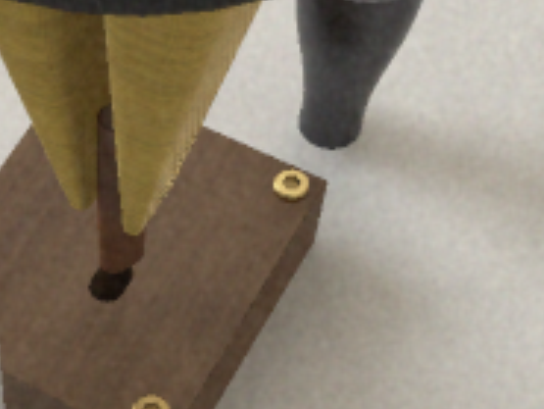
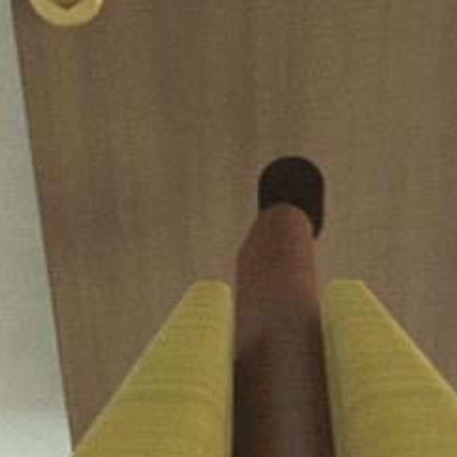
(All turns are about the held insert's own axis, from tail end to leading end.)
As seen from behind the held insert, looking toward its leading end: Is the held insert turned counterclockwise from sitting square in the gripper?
no
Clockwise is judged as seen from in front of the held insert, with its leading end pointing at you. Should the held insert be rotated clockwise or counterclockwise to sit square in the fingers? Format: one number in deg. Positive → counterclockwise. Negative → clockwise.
-27
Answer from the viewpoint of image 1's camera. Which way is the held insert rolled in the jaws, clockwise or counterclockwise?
clockwise
